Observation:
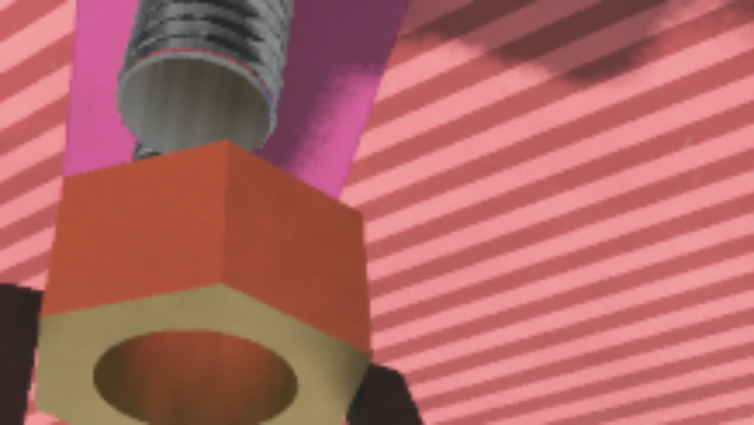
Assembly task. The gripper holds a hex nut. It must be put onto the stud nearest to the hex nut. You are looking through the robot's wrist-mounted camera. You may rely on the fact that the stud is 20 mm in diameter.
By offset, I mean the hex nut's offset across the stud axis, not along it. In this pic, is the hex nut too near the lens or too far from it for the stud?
Too far
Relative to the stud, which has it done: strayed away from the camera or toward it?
away
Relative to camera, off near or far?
Far
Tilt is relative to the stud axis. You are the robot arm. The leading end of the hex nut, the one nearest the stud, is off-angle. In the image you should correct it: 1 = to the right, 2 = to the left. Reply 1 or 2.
1
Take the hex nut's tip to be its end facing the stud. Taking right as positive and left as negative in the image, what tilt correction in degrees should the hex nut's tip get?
6°
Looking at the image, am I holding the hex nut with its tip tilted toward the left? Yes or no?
Yes
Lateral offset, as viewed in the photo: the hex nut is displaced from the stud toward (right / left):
Right
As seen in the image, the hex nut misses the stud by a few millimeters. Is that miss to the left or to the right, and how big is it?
To the right, 3.8 mm
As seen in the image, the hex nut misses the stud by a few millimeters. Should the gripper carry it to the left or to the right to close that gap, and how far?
To the left, 3.8 mm
